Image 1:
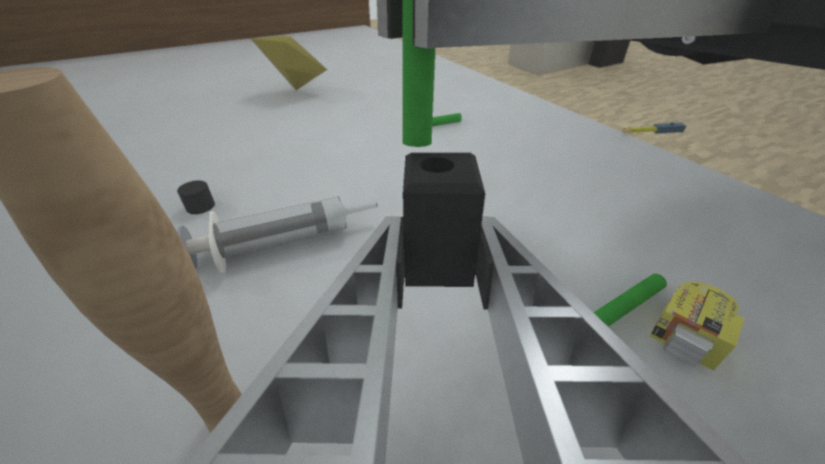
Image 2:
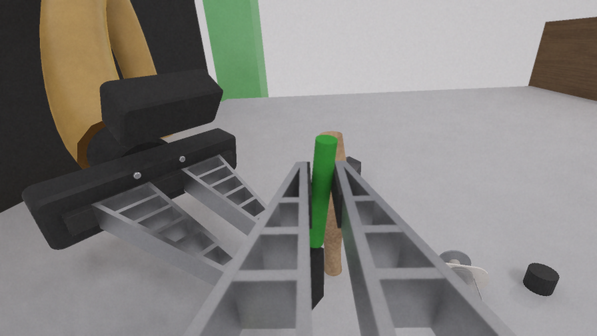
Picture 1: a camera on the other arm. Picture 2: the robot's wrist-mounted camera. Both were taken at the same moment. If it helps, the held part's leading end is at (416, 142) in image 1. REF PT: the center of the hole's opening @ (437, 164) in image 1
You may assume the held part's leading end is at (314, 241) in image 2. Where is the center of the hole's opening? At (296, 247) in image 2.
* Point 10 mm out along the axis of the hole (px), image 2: (295, 231)
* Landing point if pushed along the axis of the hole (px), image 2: (314, 246)
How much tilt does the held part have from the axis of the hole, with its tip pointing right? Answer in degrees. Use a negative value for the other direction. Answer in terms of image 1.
-1.2
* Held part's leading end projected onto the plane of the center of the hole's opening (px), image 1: (416, 153)
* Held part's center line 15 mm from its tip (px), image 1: (418, 87)
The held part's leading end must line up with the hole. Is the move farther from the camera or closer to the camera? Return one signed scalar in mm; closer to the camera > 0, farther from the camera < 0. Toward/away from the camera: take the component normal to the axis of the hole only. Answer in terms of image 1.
6.9
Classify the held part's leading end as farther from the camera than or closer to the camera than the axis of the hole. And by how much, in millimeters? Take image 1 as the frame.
6.9 mm farther
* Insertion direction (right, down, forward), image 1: [0.01, 0.80, 0.60]
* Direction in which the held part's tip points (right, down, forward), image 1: [-0.02, 0.87, 0.49]
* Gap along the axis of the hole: 3.5 mm
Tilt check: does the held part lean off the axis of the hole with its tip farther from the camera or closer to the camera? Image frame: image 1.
Closer
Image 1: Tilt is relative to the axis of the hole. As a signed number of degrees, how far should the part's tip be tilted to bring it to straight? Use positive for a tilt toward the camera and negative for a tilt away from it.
-7.5°
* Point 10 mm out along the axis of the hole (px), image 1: (438, 130)
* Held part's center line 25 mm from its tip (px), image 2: (319, 200)
